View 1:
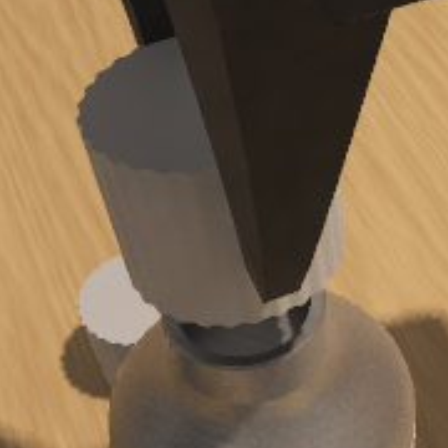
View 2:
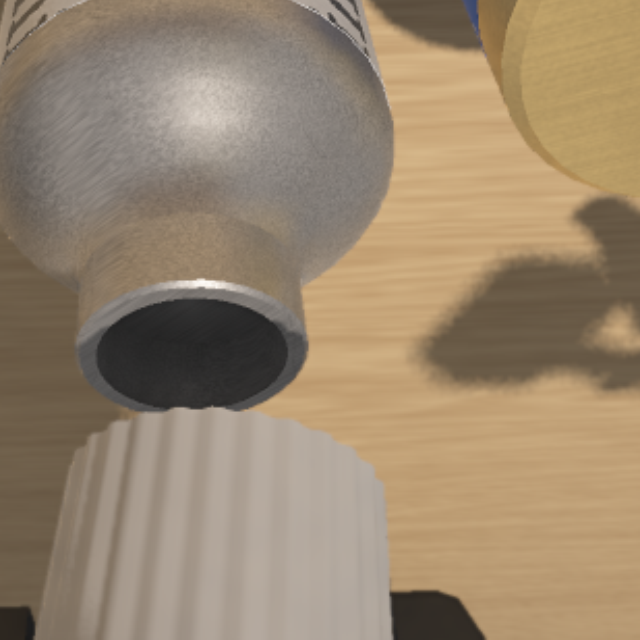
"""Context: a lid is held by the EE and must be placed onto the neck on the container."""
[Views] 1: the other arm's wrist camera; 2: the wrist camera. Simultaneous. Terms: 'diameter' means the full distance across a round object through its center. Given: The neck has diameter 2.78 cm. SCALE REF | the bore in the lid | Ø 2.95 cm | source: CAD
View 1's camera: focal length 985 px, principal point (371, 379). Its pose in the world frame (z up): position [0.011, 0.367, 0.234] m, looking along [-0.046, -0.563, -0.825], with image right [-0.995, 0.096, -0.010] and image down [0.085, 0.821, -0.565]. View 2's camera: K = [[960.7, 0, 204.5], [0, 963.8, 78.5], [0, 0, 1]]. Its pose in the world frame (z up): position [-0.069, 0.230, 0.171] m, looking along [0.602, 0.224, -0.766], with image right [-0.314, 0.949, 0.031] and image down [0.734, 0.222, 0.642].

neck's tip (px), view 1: (243, 301)
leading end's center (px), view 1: (236, 248)
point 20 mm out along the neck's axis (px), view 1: (227, 218)
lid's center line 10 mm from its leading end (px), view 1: (225, 196)
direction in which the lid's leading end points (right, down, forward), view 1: [0.06, 0.65, 0.76]
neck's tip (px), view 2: (192, 357)
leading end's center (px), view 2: (225, 493)
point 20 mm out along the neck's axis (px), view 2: (196, 526)
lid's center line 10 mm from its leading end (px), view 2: (217, 593)
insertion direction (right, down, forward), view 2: [-0.03, -0.64, 0.77]
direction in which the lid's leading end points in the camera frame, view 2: [0.09, -0.64, 0.76]
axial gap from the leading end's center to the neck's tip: 17 mm
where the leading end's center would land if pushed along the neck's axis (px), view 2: (218, 357)
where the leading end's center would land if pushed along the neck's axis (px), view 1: (249, 315)
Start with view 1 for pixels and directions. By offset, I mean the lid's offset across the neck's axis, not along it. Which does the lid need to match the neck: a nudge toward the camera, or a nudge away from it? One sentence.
It needs a nudge away from the camera.
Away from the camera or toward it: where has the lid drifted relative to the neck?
Toward it
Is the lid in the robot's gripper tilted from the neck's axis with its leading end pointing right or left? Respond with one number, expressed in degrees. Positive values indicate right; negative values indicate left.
+2
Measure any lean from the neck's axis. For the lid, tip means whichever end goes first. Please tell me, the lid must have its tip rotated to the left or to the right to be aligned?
To the left.
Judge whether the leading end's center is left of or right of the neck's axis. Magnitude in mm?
right, 1 mm
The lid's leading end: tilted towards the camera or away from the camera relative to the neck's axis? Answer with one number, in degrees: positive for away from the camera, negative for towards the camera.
-7
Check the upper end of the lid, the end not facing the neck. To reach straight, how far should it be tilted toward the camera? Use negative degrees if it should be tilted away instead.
7°
